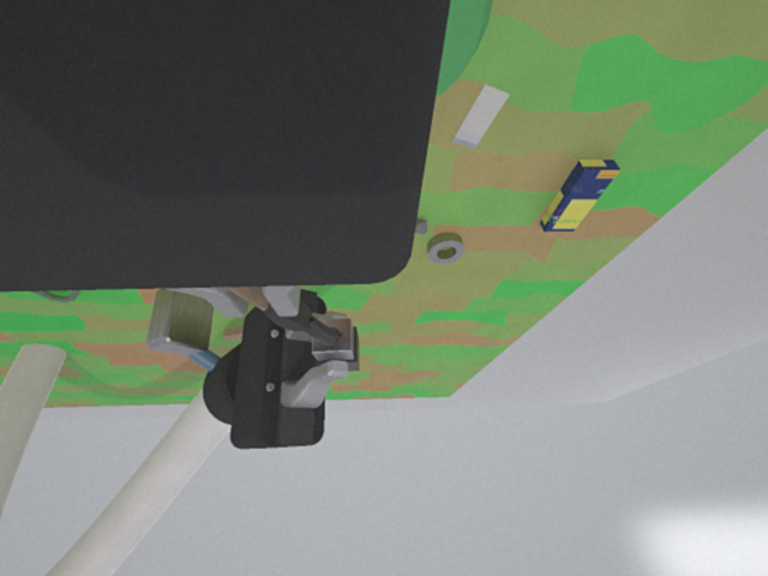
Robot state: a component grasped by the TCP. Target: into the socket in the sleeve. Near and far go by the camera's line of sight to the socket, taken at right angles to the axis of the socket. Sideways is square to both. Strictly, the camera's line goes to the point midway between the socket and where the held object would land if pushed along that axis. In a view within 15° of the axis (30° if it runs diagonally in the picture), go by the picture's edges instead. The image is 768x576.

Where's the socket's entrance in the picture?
(331, 334)

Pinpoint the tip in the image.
(330, 338)

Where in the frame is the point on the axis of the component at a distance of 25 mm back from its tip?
(299, 318)

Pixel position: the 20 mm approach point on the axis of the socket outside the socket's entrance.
(326, 322)

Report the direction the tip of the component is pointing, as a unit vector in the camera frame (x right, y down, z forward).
[0.40, 0.46, 0.79]

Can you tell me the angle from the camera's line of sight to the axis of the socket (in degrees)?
18°

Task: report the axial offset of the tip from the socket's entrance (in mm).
6.9 mm

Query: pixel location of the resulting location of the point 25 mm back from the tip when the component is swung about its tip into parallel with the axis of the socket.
(322, 321)

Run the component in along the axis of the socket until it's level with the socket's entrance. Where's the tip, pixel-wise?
(331, 341)

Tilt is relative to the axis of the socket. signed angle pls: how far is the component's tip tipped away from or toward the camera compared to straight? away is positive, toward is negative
-17°

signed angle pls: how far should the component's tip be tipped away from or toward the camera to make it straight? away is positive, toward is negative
+17°

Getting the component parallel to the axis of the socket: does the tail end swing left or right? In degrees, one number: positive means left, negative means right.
-19

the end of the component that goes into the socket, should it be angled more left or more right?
left

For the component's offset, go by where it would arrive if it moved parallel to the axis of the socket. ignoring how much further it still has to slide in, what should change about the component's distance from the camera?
make it farther
